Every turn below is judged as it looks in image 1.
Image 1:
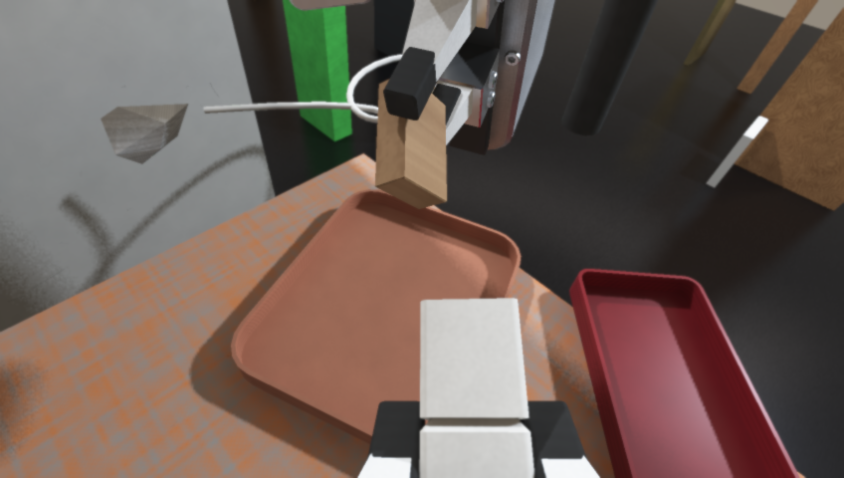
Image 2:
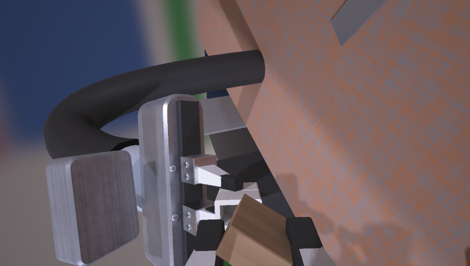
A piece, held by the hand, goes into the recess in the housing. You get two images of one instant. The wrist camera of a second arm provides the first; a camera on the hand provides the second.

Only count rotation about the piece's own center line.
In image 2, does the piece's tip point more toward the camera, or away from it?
Away
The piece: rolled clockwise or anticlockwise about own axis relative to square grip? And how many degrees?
Anticlockwise, 31°
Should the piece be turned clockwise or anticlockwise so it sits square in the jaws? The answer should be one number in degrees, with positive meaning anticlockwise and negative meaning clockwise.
-31
